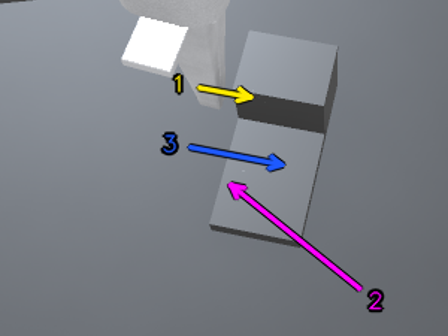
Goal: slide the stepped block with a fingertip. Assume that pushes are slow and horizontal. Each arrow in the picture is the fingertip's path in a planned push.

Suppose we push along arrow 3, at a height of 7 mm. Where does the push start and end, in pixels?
From [190, 147] to [282, 164]

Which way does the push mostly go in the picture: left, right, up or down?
right

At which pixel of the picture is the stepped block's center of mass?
[282, 112]

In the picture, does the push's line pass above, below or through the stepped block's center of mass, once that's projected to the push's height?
Below it

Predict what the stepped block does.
It slides, and turns counterclockwise by about 35° (seen from above).
